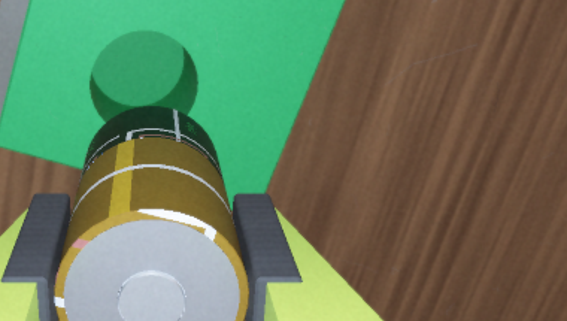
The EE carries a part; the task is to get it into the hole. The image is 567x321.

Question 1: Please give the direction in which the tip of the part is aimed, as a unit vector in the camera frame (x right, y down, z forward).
[0.00, -0.42, 0.91]
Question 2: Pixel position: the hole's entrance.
[144, 85]
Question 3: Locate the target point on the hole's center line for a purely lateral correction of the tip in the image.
[162, 150]
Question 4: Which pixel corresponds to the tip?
[151, 170]
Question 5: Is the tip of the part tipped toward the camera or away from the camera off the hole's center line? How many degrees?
away, 1 deg
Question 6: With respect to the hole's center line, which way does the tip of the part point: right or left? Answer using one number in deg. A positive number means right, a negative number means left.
+4
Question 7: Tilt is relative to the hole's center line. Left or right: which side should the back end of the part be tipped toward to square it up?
Right
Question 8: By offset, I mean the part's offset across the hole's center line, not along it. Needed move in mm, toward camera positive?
4 mm
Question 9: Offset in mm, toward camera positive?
-4 mm
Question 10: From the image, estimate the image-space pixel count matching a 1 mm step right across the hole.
3.1
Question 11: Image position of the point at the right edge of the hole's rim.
[196, 72]
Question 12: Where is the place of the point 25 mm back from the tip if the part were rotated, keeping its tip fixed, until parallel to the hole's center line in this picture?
[161, 212]
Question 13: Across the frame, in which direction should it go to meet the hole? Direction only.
right
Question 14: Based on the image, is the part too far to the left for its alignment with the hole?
Yes
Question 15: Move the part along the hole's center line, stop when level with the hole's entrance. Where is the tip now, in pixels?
[136, 101]
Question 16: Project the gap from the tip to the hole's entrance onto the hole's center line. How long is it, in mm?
Unclear when looking along the axis: about 58 to 83 mm. A side view would help.
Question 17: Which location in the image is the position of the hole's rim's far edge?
[156, 135]
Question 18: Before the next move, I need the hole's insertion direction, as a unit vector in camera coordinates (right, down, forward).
[-0.08, -0.42, 0.90]
